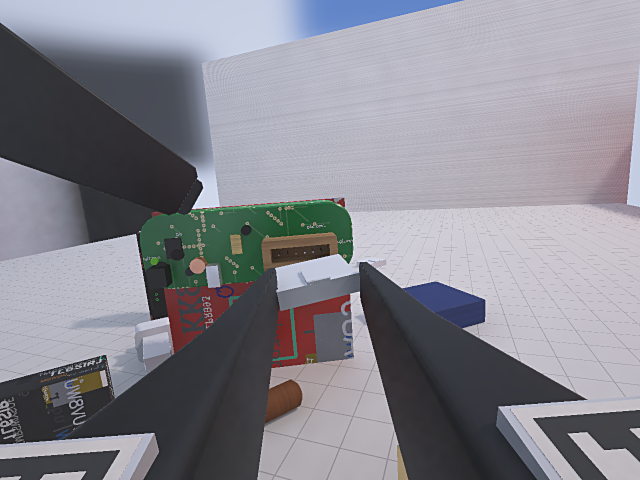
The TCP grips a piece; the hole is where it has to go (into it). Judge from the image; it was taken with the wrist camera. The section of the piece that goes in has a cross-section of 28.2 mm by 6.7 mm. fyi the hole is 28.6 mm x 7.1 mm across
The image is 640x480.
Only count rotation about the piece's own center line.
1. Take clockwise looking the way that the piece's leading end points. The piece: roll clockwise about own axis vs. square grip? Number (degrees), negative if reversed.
-5
